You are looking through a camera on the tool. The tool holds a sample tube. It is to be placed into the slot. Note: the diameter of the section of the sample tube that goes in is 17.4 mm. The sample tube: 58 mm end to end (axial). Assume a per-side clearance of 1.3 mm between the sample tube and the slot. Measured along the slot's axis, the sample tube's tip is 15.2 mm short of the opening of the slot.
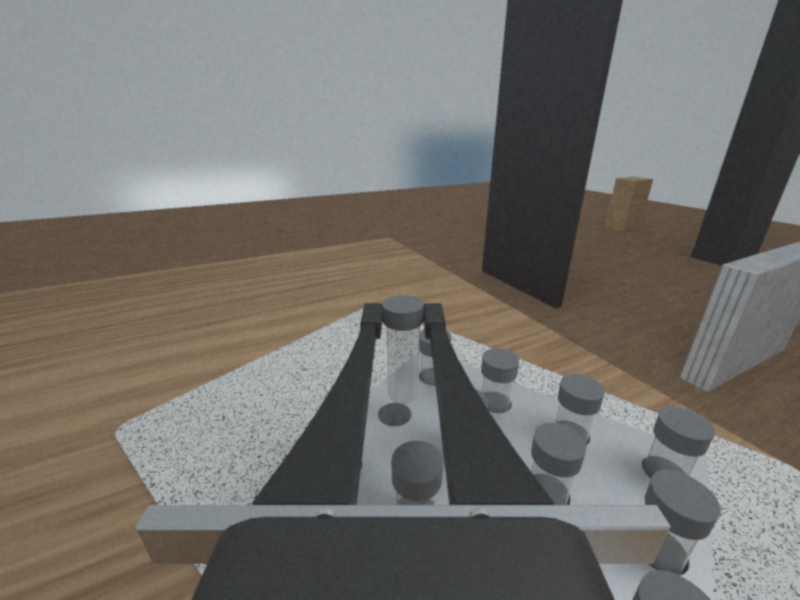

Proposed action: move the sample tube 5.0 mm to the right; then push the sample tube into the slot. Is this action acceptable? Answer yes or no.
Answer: No. That move goes the wrong way. Shift the sample tube 5.0 mm to the left. Then slide it straight in.
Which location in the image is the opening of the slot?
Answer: [394, 414]
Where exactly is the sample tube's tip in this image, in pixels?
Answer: [403, 394]
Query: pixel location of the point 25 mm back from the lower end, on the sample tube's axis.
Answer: [403, 357]
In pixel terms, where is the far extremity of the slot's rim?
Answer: [394, 402]
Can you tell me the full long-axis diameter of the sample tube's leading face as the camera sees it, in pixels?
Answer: 27
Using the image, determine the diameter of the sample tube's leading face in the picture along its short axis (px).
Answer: 18
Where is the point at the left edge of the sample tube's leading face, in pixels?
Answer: [389, 394]
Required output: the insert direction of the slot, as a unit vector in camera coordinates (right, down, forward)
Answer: [0.00, 0.91, 0.42]
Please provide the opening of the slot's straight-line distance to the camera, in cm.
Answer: 22.9 cm
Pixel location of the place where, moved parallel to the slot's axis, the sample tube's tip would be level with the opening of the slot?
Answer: [403, 414]
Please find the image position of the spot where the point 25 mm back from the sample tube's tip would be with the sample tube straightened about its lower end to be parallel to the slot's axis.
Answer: [403, 357]
